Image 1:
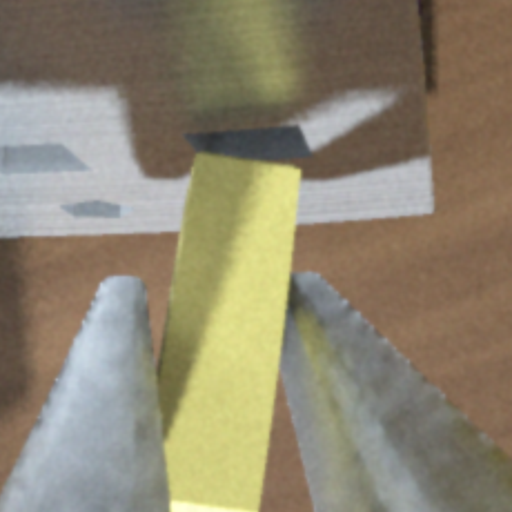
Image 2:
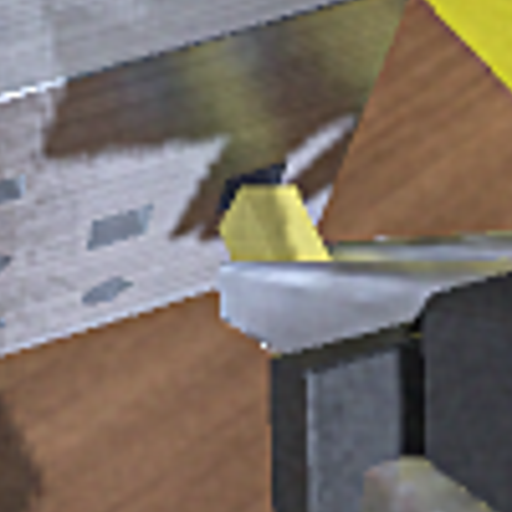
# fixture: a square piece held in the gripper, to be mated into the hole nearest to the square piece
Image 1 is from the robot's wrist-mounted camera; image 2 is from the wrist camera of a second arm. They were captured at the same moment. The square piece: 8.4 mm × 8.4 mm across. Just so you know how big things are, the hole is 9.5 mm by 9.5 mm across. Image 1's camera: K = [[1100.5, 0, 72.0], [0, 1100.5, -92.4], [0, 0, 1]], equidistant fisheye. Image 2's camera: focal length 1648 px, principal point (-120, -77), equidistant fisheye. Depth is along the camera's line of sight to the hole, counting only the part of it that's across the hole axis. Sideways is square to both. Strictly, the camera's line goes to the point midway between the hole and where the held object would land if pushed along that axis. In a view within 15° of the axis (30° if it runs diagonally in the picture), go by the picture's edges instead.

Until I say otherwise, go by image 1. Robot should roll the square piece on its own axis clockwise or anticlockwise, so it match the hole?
anticlockwise
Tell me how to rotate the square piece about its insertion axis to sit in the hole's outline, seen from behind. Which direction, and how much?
Counterclockwise, 18 degrees
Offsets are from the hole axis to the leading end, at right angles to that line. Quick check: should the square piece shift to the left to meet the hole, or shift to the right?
It should shift to the right.
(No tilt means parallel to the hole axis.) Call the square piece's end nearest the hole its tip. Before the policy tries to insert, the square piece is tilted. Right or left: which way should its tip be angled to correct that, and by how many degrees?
Left, 7 degrees
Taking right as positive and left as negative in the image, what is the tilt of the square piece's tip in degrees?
7°
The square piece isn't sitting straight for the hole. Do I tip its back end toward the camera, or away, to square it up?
Away
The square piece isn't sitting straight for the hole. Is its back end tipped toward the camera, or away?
Toward
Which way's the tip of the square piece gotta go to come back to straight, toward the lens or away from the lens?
Toward
